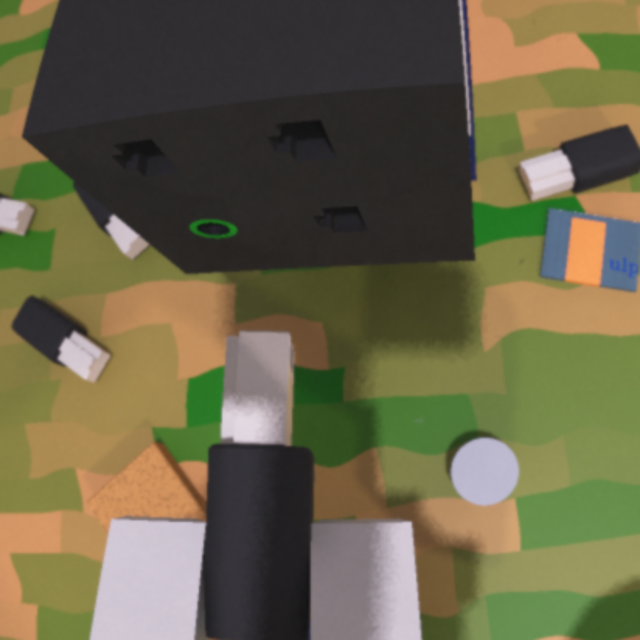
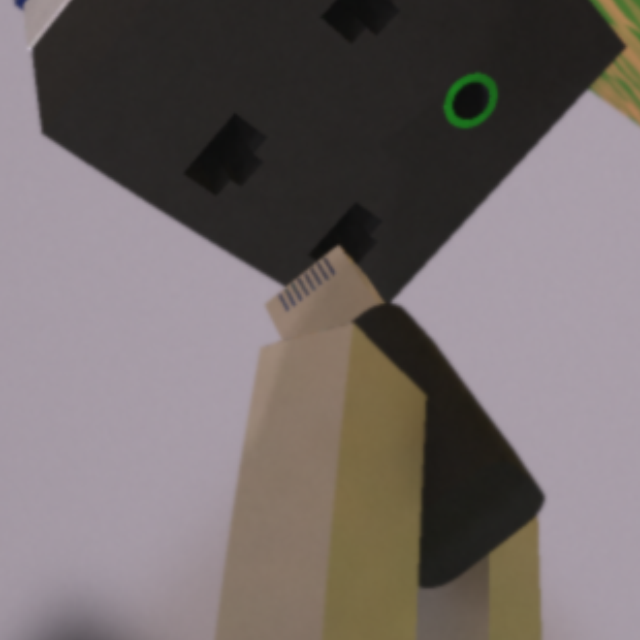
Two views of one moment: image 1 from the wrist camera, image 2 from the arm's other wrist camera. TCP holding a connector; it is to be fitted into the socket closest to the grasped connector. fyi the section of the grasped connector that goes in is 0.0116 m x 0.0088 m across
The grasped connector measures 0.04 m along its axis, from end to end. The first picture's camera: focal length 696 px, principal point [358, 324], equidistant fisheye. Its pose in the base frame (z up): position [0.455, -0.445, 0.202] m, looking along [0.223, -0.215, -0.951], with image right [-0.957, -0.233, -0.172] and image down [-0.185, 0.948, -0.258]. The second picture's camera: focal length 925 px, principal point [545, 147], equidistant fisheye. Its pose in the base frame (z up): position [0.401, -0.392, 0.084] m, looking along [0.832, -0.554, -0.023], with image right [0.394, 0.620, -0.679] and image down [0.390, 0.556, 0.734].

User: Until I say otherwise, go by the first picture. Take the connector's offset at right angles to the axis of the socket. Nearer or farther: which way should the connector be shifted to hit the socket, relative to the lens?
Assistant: Nearer

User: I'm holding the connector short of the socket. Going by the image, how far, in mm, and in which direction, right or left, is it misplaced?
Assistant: 4.1 mm, left

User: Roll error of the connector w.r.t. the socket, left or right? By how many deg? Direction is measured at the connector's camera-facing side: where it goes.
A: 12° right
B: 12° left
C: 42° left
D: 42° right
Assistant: A

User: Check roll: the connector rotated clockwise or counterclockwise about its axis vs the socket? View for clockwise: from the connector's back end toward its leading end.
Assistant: clockwise
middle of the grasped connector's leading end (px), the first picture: [268, 341]
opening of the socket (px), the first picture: [307, 141]
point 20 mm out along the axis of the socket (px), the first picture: [301, 265]
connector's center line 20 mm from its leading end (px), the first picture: [262, 486]
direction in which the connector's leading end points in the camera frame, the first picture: [0.01, -0.97, 0.26]
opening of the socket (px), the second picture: [225, 155]
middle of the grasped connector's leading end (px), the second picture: [315, 288]
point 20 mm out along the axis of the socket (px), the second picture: [263, 227]
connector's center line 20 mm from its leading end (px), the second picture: [379, 395]
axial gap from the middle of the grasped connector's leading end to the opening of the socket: 30.8 mm
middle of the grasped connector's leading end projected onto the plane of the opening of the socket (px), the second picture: [247, 169]
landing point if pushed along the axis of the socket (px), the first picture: [280, 145]
